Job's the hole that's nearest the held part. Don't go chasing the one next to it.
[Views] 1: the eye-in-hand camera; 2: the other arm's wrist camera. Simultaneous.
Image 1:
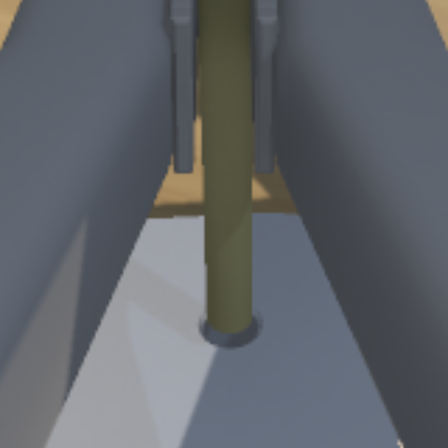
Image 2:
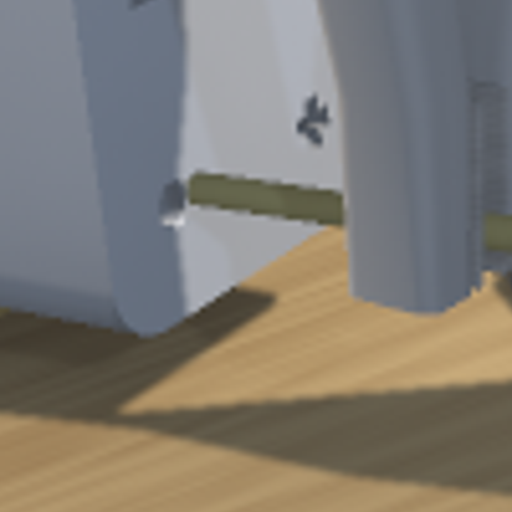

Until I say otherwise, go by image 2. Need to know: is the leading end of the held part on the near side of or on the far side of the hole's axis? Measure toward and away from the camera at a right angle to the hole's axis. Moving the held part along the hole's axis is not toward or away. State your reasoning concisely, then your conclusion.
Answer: Image 2: tip at [196, 188], hole at [174, 204]
Image 1: tip at [229, 316], hole at [230, 323]
Let g be the gap along the axis, d the offset away from image 2's camera, and s the offset downward in image 2
s ≈ -2.6 mm
In image 2 it looks 2.5 mm out along the axis: 0.8 g + 0.6 d = 2.5
In image 1 it looks -0.1 mm across the axis (right is positive): -0.91 d + 0.41 s = -0.1
Solving: g = 3.9 mm, d = -1.1 mm
So: near side

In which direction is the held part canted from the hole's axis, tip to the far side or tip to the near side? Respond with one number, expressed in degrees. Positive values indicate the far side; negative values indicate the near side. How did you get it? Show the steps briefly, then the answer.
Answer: Tip at [196, 188]
30 mm back along its center line: [387, 216]
If it were straight, that would be at [389, 218]
The difference has a component of 2.1 px to the near side
At about 4.28 px/mm, that's 2.1 / 4.28 = 0.5 mm
Its rear end leans asin(0.5 / 30) = 1° that way, so its tip points to the far side
So: +1

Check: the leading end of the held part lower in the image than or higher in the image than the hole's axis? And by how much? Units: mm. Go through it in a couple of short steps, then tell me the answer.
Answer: Tip at [196, 188], hole at [174, 204]
Gap along the axis ≈ 3.9 mm
Pushed straight in, it lands at [172, 184]
Its miss has a component of 19.6 px toward the top of the picture
Scale that way ≈ 7.62 px/mm
Offset = 19.6 / 7.62 = 2.6 mm
So: 2.6 mm higher
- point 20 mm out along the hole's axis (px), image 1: [225, 168]
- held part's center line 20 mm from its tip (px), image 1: [227, 156]
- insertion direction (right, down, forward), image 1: [0.02, 0.86, 0.51]
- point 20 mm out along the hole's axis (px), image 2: [298, 224]
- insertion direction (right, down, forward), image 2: [-0.82, -0.12, 0.56]
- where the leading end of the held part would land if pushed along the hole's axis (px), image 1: [230, 344]
